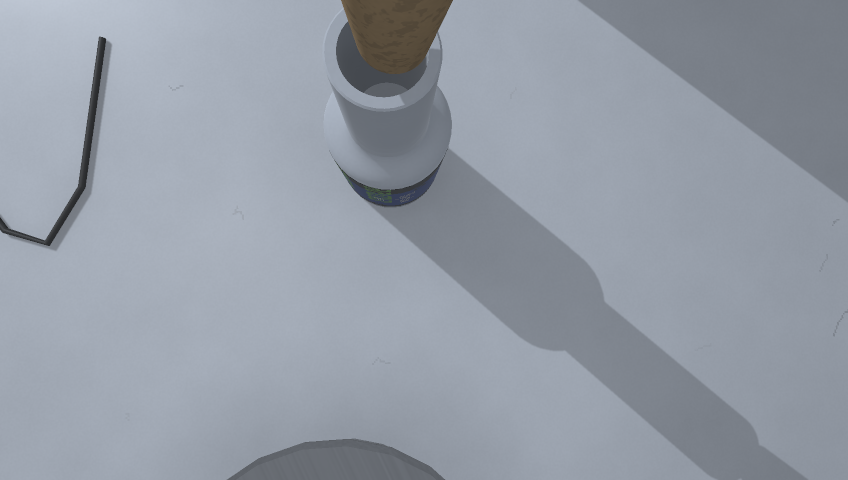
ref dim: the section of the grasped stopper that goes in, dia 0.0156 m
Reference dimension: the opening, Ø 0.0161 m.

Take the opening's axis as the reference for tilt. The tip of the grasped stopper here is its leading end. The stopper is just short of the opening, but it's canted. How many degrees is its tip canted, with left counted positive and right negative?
+2°
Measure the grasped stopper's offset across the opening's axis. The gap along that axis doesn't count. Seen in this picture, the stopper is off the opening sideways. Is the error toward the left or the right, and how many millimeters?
Toward the right, 2 mm
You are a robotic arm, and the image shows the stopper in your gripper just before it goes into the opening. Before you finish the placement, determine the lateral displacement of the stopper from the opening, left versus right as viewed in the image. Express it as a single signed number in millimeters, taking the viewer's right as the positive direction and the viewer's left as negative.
+2 mm
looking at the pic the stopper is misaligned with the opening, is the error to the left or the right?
to the right
